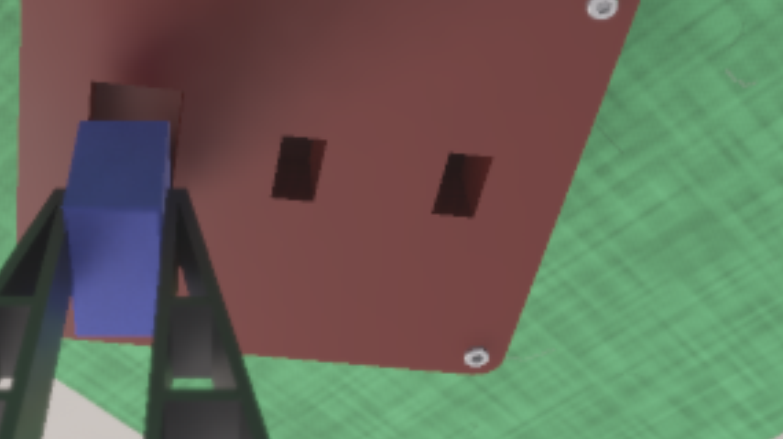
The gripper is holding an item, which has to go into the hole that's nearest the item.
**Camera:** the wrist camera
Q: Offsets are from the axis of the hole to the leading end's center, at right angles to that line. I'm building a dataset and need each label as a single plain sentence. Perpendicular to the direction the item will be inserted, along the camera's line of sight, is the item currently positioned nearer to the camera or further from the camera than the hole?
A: It is positioned further from the camera.
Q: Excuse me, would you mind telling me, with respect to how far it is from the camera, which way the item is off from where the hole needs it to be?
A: Too far from the camera
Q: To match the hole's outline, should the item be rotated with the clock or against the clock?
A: with
